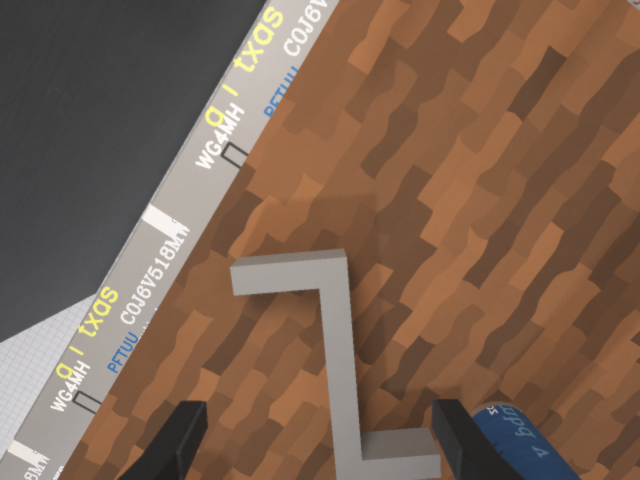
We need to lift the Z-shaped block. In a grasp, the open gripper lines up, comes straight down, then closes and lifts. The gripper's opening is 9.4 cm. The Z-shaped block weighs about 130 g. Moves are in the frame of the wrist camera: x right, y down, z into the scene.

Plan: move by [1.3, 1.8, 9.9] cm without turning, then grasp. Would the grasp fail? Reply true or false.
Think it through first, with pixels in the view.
Open fingertips: [271, 369] and [405, 368]
Their height above the table: 1.4 cm
Way in: clear.
The fingers overlap it by 1.3 cm from their tips.
Width at the pads: 1.9 cm
Once gripped, the pads press on it head-on.
Weight: about 130 g
Center of mass: [340, 367], 0.1 cm horizontally from the middle of where it's gripped
The pads can hold that.
Answer: false
